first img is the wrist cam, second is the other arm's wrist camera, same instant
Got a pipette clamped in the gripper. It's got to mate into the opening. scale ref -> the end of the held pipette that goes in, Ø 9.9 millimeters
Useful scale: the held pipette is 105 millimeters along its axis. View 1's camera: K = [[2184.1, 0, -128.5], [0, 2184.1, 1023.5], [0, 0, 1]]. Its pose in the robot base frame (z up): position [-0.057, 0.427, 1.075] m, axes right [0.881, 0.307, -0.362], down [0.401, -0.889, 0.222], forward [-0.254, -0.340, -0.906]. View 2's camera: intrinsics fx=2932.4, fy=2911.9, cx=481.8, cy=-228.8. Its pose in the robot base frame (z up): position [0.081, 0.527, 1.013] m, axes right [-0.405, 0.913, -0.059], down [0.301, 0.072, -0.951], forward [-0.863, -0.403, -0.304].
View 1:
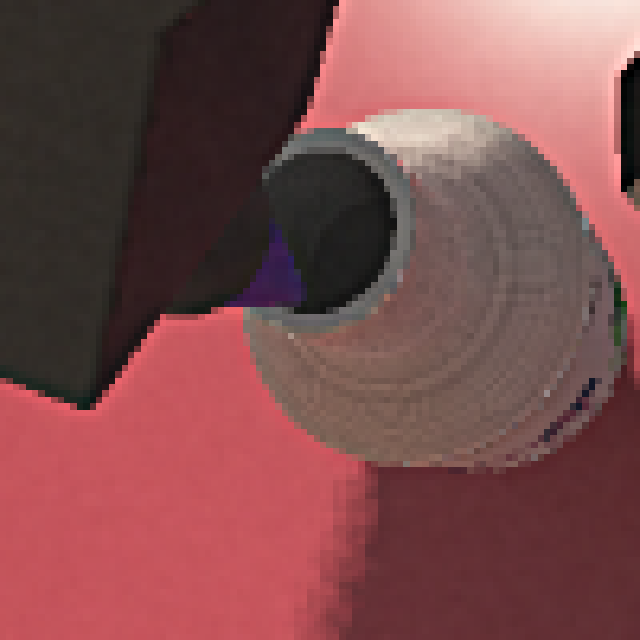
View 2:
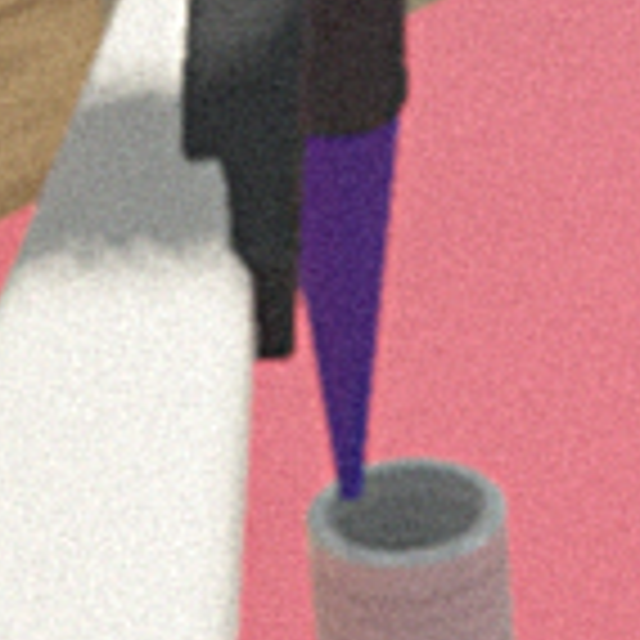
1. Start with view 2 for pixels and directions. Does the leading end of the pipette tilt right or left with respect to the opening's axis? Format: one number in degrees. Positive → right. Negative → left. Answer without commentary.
-2
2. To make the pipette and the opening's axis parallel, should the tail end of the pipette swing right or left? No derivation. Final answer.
Left
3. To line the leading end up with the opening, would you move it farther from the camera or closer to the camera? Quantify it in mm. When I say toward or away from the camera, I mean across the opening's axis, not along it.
2.3 mm closer
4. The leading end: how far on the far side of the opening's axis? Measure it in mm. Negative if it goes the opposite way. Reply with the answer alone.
2.3
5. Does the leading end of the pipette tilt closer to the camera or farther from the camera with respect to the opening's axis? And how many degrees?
1 degree closer
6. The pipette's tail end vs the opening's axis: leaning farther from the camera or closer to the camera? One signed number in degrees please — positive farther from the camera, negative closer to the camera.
1
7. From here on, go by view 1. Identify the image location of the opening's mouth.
(316, 232)
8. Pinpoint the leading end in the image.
(293, 291)
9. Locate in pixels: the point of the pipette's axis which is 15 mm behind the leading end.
(251, 267)
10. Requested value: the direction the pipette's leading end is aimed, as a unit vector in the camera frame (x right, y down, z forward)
[0.38, -0.18, 0.91]
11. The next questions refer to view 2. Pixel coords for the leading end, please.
(350, 494)
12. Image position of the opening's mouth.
(405, 507)
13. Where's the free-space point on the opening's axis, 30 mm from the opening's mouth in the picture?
(378, 156)
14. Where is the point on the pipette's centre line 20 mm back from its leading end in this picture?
(341, 262)
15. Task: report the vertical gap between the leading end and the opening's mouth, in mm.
0.2
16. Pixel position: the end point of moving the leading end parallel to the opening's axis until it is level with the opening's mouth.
(350, 496)
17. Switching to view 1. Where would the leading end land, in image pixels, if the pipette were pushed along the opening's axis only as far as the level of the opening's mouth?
(293, 291)
